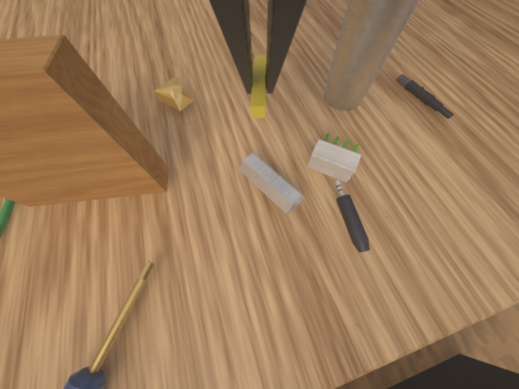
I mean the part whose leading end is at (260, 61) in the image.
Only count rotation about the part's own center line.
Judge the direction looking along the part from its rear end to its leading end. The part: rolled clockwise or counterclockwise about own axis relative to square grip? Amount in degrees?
5° counterclockwise
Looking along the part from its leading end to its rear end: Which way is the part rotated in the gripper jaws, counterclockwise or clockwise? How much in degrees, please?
5° clockwise
